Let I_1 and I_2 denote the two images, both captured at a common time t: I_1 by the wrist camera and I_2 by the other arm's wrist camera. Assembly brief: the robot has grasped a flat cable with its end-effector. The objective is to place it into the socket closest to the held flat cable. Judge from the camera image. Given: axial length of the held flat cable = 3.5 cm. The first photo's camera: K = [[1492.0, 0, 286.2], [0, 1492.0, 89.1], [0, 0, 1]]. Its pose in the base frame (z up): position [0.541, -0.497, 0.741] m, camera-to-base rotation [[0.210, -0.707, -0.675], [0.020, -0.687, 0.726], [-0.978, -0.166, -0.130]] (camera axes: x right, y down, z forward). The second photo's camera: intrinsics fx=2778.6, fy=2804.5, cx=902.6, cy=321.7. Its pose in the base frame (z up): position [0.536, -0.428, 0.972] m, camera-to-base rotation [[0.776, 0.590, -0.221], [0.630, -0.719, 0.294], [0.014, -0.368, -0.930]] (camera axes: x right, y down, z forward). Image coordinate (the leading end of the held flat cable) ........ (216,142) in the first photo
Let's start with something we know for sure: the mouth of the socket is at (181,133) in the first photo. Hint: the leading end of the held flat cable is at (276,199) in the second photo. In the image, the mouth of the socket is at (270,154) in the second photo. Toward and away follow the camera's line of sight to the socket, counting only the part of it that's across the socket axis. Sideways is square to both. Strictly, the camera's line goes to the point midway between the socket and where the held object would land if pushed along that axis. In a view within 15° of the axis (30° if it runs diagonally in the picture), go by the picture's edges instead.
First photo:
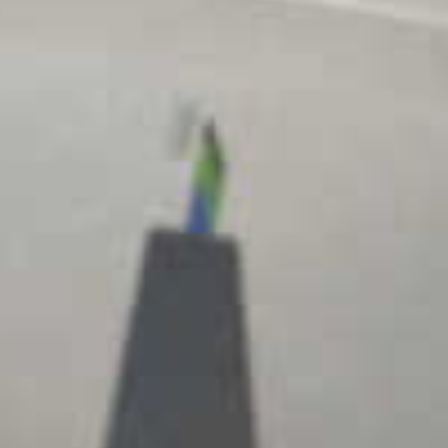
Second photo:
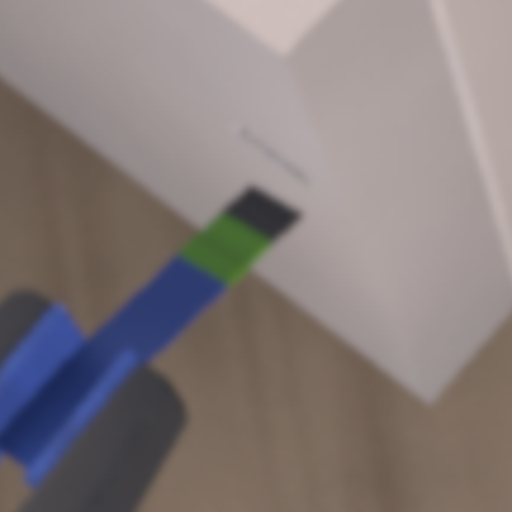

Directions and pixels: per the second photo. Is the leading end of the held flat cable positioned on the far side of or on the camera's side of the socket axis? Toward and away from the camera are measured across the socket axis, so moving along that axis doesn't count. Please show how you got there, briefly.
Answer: The second photo: leading end at (276,199), socket at (270,154)
The first photo: leading end at (216,142), socket at (181,133)
Let g be the gap along the axis, d the offset away from the second photo's camera, and s the offset to the right in the second photo
s ≈ 3.3 mm
In the second photo it looks 2.8 mm out along the axis: 0.98 g + 0.2 d = 2.8
In the first photo it looks 4.1 mm across the axis (right is positive): 0.86 d + 0.5 s = 4.1
Solving: g = 2.3 mm, d = 2.8 mm
=> Far side

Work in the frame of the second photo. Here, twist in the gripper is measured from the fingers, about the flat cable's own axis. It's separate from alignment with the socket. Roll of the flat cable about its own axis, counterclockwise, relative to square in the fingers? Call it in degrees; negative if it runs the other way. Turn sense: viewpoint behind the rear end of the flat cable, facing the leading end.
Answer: +23

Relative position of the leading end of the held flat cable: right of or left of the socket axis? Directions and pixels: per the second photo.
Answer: Right

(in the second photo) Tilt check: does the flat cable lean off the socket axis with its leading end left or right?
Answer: Right

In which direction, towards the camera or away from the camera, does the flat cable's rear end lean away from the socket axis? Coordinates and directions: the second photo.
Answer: Towards

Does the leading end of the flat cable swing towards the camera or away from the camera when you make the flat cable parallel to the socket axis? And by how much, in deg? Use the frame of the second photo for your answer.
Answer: 4° towards

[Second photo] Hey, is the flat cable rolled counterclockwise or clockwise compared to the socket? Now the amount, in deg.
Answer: 23° counterclockwise

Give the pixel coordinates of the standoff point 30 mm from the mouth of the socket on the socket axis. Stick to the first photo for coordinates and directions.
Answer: (161,341)

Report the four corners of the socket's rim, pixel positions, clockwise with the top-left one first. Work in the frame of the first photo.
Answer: (180,103), (196,106), (182,163), (167,160)

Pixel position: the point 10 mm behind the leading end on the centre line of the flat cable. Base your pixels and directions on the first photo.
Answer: (204,206)

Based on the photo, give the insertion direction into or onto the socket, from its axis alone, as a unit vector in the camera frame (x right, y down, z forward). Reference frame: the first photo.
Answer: [0.01, -0.67, 0.75]

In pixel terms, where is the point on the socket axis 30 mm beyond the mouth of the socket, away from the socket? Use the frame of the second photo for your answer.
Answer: (51,389)

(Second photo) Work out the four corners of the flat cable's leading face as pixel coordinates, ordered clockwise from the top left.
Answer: (250,183), (301,212), (303,216), (253,187)

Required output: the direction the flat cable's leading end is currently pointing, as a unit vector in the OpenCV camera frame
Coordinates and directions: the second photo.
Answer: [0.63, -0.69, 0.37]

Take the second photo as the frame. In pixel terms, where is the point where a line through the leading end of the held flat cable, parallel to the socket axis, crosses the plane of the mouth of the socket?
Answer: (292,182)

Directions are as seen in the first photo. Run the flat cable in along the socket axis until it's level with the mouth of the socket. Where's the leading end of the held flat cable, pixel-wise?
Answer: (217,128)

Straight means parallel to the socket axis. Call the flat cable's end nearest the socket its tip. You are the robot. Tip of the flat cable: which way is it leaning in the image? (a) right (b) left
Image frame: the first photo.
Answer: a

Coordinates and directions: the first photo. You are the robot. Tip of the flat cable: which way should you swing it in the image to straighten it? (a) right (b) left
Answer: b
